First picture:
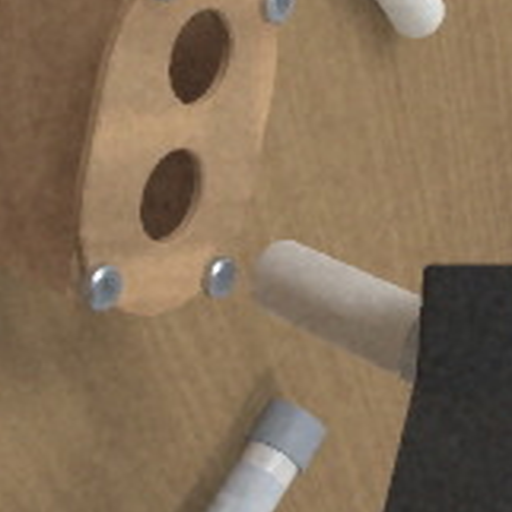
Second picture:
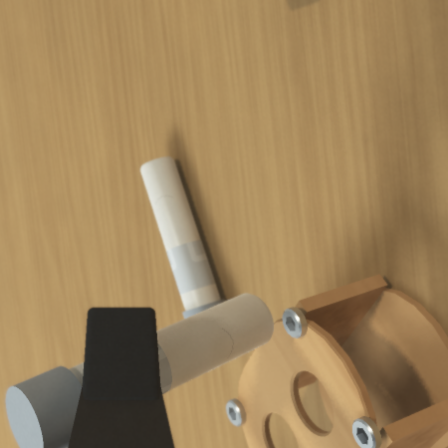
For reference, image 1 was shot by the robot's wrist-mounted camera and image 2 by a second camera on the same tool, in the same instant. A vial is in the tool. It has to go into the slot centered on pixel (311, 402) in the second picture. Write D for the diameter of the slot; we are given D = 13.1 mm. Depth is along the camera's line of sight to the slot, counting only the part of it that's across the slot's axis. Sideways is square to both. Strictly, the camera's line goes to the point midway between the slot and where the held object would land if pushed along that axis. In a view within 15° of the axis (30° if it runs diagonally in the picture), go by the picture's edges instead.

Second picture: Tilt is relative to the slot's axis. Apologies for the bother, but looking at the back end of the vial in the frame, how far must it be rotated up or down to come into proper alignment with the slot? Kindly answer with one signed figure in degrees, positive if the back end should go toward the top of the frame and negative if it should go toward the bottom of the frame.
+5°
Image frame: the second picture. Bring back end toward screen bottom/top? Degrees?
Toward screen top, 5°
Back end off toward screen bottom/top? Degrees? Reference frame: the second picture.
Toward screen bottom, 5°
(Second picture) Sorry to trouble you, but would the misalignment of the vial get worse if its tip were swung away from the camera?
Yes
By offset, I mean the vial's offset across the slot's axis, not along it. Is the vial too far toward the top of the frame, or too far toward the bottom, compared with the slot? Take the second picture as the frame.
Too far toward the top
